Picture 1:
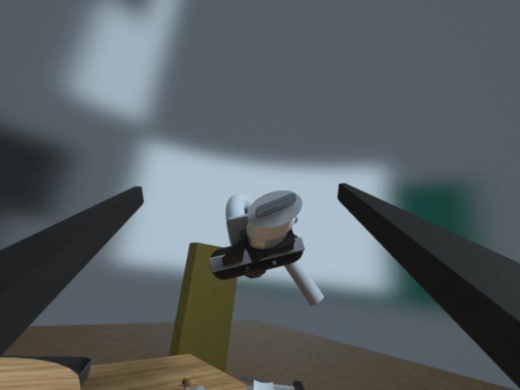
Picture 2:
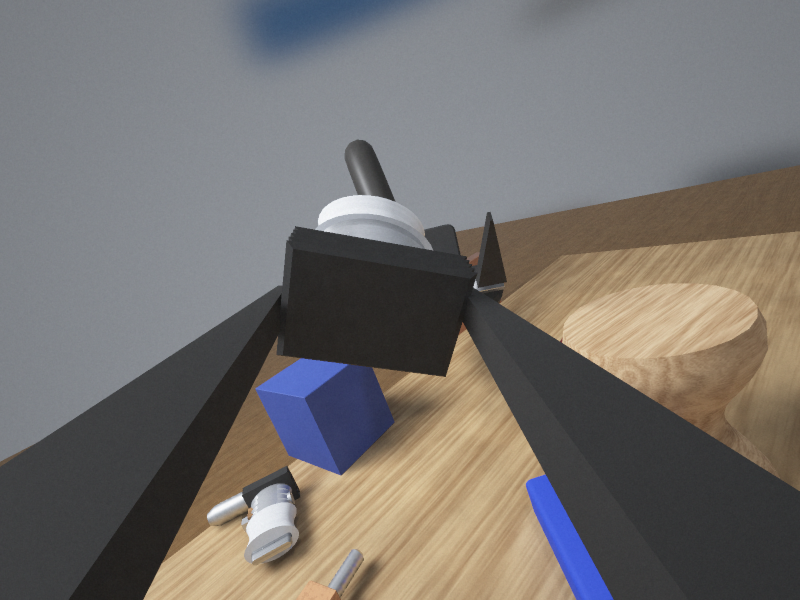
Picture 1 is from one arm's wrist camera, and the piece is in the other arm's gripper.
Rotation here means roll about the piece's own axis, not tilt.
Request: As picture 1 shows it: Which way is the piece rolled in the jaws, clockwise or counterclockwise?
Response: Counterclockwise
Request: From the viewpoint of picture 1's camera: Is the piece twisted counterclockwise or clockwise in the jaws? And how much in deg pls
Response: Counterclockwise, 11°
